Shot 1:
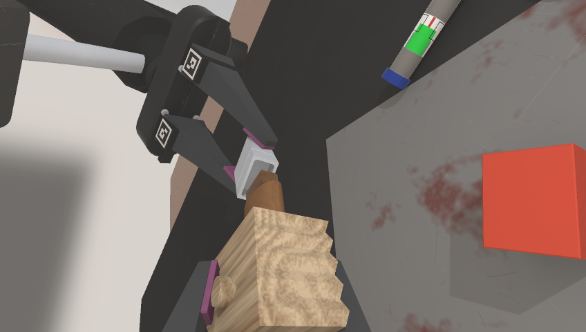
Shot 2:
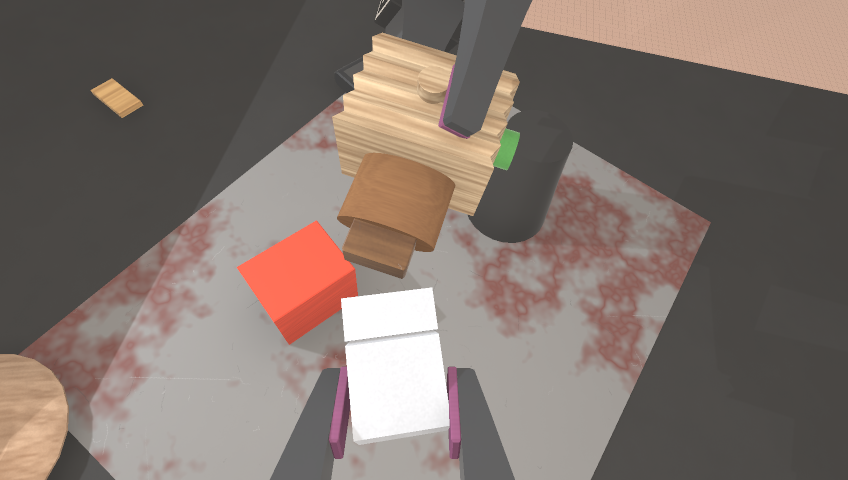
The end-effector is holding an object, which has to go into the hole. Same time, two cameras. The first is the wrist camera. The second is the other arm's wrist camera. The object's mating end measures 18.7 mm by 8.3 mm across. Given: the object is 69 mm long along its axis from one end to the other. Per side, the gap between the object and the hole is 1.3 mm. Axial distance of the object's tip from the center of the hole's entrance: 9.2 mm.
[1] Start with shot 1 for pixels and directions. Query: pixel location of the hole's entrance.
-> [257, 180]
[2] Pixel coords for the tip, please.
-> [261, 183]
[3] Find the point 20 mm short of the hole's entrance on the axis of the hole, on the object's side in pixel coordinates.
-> [263, 198]
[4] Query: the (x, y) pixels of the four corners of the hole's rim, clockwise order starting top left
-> [255, 158], [275, 165], [260, 201], [240, 196]
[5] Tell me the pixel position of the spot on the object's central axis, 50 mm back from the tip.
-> [268, 288]
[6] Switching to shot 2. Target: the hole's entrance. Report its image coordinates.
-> [386, 296]
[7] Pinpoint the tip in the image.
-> [373, 265]
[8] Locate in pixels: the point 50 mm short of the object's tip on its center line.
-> [426, 127]
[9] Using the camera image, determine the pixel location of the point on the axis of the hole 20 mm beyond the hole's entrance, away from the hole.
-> [379, 228]
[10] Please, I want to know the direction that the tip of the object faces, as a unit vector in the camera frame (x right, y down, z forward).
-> [-0.30, 0.87, -0.38]
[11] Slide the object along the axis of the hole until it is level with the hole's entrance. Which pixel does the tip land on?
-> [376, 297]
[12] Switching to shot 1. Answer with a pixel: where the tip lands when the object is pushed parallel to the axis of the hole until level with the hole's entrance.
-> [258, 175]
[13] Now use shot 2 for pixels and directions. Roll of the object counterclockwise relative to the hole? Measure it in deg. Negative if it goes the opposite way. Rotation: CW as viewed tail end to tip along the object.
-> -1
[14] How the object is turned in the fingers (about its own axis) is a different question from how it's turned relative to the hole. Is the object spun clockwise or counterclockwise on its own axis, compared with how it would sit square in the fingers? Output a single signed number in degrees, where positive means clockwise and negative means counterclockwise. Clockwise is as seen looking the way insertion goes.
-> +28
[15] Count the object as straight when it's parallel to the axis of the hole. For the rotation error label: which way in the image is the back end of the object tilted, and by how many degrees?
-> Right, 26°
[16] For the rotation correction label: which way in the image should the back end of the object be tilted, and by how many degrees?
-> Left, 26°
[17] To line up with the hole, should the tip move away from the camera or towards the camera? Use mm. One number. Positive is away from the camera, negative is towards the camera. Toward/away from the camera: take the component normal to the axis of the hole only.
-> +1
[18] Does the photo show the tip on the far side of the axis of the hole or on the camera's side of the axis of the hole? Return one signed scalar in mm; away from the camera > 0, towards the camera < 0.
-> -1
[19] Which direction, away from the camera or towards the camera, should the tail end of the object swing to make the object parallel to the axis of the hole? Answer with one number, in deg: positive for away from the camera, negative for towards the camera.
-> -7
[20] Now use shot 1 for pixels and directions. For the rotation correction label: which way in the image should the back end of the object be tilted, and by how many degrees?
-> Right, 10°
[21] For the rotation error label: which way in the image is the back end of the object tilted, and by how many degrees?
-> Left, 10°
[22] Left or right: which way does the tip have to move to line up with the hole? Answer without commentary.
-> left
